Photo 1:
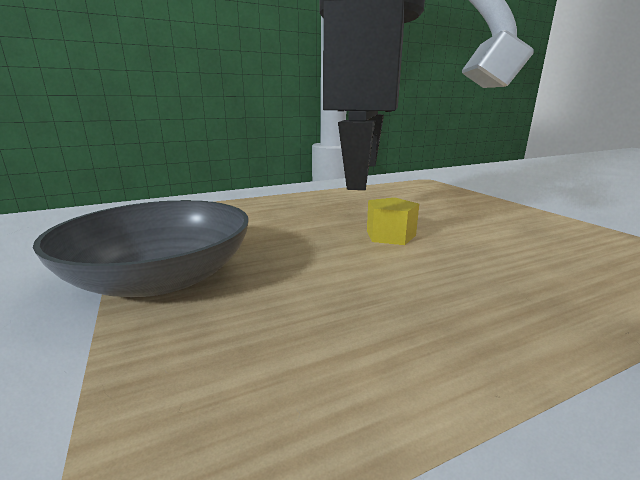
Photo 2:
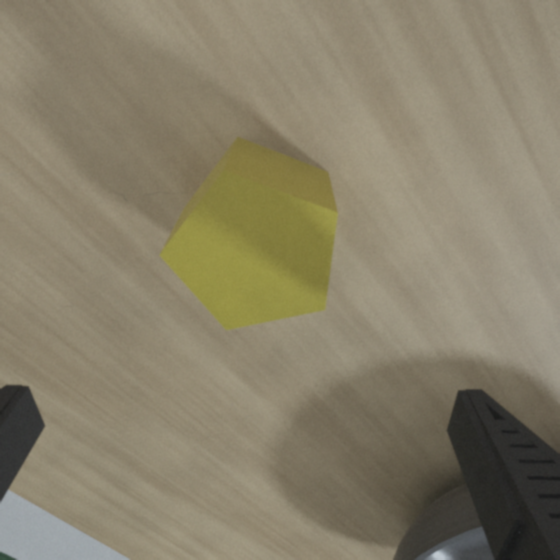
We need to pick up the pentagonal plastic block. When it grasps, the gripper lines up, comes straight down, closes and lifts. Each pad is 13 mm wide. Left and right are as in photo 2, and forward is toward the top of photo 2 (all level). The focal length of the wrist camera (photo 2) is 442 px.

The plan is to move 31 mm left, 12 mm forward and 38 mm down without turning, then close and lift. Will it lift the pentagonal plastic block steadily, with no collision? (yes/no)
no
